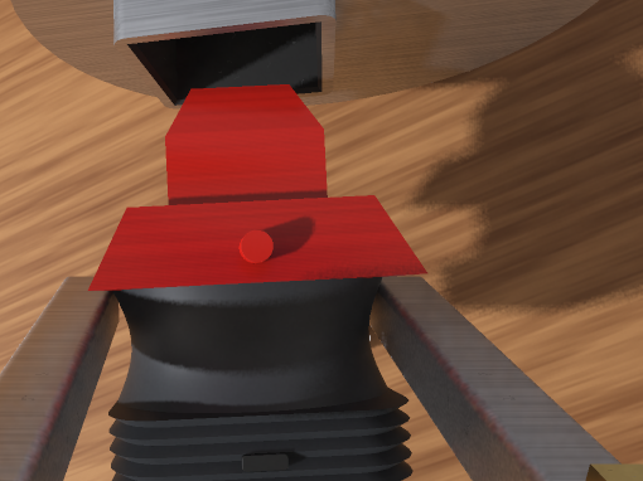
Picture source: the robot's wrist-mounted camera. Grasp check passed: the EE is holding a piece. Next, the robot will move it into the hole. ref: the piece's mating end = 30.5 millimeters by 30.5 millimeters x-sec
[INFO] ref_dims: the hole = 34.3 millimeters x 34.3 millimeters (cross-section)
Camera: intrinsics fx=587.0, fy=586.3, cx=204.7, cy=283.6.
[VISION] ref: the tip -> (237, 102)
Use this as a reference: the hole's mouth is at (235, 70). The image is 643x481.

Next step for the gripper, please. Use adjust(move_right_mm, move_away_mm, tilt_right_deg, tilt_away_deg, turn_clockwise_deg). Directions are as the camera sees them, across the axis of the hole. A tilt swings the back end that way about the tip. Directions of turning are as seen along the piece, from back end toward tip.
adjust(-0.2, -2.2, -1, -1, -12)

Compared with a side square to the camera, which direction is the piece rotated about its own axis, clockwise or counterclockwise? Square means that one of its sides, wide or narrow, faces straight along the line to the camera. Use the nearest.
Clockwise

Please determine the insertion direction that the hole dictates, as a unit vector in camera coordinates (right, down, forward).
[-0.02, -1.00, 0.03]

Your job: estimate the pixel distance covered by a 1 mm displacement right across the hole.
4.7

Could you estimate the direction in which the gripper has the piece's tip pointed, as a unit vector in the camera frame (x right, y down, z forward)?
[-0.05, -1.00, 0.01]

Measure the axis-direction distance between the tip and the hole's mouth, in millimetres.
6 mm

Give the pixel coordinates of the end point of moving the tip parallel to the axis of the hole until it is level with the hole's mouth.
(236, 74)

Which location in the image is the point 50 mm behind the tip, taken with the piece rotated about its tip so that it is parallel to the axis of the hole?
(243, 332)
